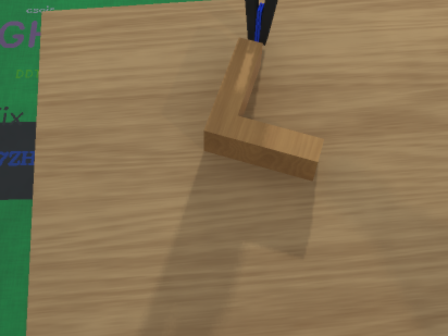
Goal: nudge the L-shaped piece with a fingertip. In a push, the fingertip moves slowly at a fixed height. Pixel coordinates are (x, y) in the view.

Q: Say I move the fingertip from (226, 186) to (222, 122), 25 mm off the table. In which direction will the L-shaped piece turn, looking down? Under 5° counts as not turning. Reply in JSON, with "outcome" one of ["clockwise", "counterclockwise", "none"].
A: {"outcome": "clockwise"}

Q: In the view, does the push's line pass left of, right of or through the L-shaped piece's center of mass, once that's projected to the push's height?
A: Left of it

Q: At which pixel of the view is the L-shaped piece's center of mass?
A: (250, 117)
